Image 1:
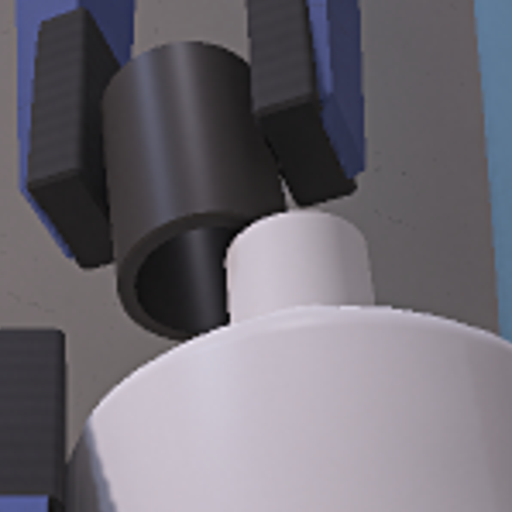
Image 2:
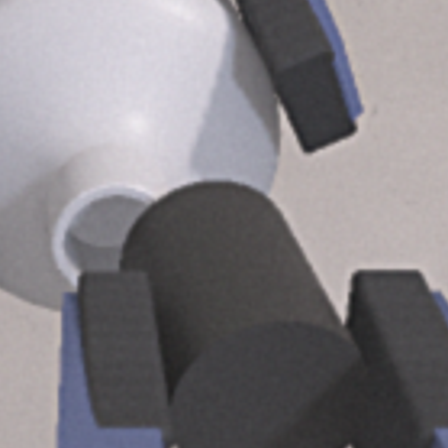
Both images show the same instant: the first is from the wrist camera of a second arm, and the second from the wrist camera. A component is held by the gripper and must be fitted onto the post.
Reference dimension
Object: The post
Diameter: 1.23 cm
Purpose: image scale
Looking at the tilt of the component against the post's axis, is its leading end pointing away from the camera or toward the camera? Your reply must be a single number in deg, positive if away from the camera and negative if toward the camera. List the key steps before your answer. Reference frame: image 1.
Leading end at [208, 282]
20 mm back along its center line: [186, 141]
If it were straight, that would be at [198, 127]
The difference has a component of 12.1 px away from the camera
At about 7.36 px/mm, that's 12.1 / 7.36 = 1.6 mm
Its back end leans asin(1.6 / 20) = 5° that way, so its leading end points toward the camera
So: -5
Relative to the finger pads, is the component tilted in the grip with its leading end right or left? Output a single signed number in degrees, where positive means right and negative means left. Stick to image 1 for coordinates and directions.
6
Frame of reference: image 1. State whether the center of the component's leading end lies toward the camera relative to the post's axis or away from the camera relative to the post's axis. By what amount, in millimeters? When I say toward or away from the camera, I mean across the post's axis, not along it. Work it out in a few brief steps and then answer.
Image 1: leading end at [208, 282], post at [295, 256]
Image 2: leading end at [204, 257], post at [115, 243]
Let g be the gap along the axis, d the offset away from image 1's camera, and s the offset to the right in image 1
s ≈ -7.9 mm
In image 1 it looks -1.3 mm out along the axis: 0.76 g - 0.65 d - 0.03 s = -1.3
In image 2 it looks 2.8 mm out along the axis: 0.43 g + 0.9 d + 0.09 s = 2.8
Solving: g = 0.9 mm, d = 3.5 mm
So: 3.5 mm away
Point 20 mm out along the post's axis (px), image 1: [277, 98]
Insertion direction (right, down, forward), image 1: [-0.01, 0.81, -0.58]
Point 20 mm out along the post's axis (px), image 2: [134, 346]
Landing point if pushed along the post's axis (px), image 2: [203, 252]
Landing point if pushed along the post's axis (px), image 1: [209, 290]
